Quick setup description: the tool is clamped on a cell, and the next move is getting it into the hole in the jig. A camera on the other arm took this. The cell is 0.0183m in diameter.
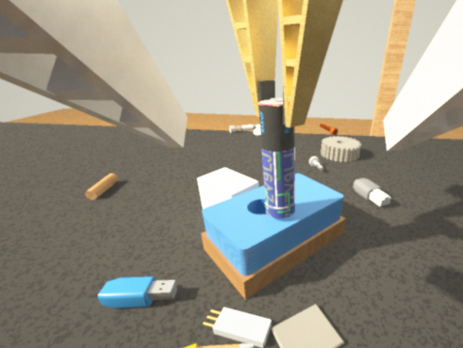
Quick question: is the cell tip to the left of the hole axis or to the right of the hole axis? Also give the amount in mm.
12.1 mm right
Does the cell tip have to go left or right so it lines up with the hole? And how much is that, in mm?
12.1 mm left
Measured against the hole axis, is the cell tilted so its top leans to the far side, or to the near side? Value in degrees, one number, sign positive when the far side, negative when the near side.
+2.8
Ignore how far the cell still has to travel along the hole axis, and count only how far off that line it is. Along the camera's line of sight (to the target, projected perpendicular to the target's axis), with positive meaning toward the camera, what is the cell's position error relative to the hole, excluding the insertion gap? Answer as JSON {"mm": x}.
{"mm": 9.1}
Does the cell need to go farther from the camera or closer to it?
Farther from the camera, by 9.1 mm.
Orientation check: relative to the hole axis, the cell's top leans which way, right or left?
Left
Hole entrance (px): (261, 206)
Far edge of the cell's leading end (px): (280, 203)
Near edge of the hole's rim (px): (261, 214)
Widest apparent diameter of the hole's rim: 29 px
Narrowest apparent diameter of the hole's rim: 16 px
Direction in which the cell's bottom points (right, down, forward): [0.01, 0.90, 0.44]
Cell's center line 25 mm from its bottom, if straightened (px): (280, 174)
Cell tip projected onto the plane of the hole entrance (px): (280, 213)
